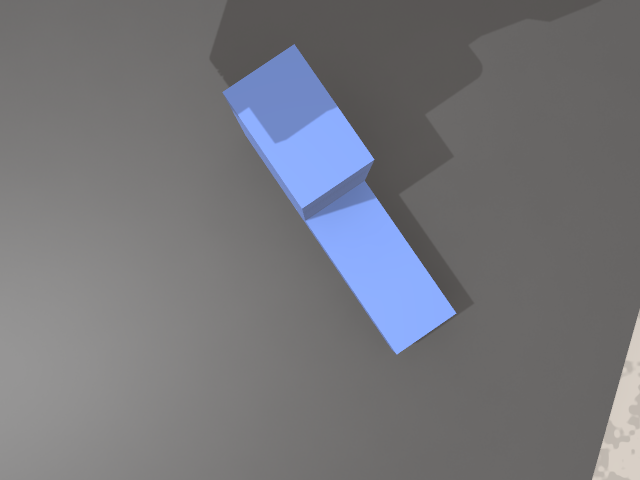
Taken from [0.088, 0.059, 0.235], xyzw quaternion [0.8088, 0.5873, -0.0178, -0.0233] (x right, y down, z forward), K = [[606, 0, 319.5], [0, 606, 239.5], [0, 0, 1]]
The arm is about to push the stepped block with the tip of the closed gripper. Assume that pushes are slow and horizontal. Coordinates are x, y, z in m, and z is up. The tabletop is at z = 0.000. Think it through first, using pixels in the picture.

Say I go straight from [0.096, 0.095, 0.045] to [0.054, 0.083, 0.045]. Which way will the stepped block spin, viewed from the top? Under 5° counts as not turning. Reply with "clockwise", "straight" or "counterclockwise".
Center of mass: [324, 182]
Path: [438, 264] to [360, 151]
Looking along the push, its line passes 0.013 m right of the center of mass.
Pushing on the right turns it counterclockwise.
Answer: counterclockwise
